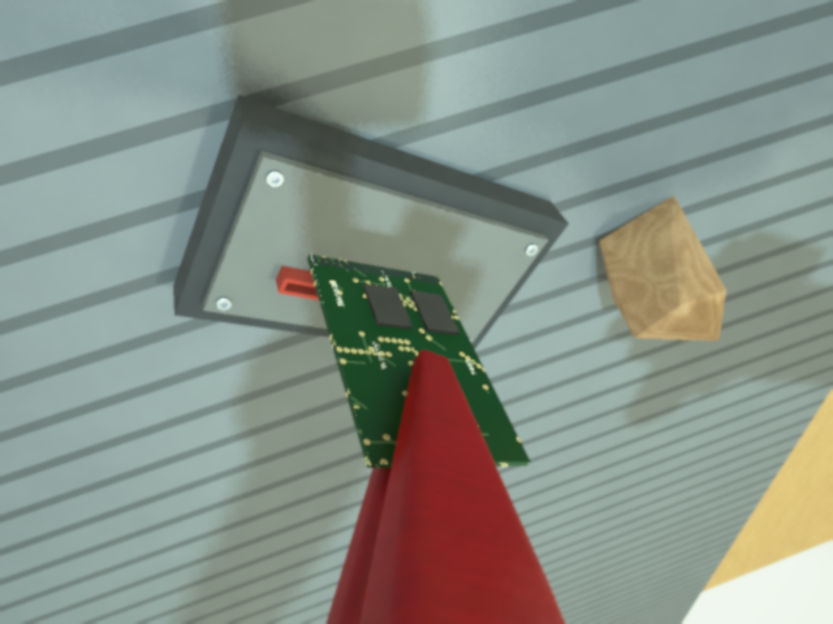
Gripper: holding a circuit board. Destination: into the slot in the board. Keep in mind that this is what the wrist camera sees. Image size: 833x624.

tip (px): (376, 267)
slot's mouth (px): (340, 296)
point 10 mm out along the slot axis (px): (346, 315)
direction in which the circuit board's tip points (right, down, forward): [-0.30, -0.68, 0.67]
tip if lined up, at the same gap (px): (364, 373)
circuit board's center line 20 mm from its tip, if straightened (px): (396, 318)
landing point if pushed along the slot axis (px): (345, 192)
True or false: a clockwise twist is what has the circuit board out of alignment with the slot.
False
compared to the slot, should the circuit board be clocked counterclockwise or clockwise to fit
clockwise
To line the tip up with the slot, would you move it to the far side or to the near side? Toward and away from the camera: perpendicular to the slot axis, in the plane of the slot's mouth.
far side
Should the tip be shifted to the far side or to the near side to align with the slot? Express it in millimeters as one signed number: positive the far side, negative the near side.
42.0
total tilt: 0°
